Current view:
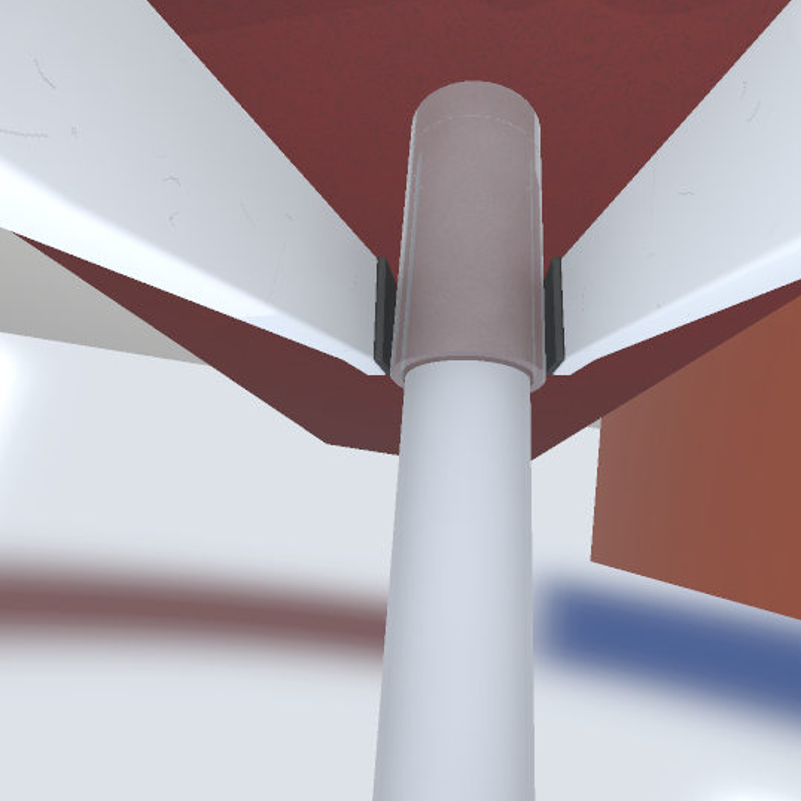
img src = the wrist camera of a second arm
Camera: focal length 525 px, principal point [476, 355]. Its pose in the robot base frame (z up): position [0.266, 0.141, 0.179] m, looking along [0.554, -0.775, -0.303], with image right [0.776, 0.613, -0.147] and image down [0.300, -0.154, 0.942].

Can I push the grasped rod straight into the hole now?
Yes. It's lined up and straight, so push it straight in.
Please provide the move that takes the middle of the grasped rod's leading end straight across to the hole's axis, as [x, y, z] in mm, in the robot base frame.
[0.0, 0.0, 0.0]
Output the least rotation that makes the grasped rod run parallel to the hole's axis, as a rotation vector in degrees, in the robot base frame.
[0, 0, 0]
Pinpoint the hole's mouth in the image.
[467, 379]
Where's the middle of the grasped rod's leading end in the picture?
[467, 381]
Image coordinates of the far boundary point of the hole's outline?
[467, 398]
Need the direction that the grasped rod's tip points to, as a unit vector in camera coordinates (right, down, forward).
[0.03, -0.93, 0.36]
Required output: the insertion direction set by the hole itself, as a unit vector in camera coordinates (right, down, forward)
[0.03, -0.93, 0.36]
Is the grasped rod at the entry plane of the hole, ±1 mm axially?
Yes
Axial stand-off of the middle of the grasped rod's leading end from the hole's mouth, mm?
0.6 mm
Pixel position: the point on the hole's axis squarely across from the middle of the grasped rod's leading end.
[467, 381]
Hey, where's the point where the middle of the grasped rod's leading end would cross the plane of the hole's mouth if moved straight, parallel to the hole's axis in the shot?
[467, 379]
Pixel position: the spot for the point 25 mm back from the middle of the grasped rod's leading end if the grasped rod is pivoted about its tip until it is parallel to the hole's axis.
[464, 487]
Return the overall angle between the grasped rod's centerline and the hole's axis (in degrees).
0.0
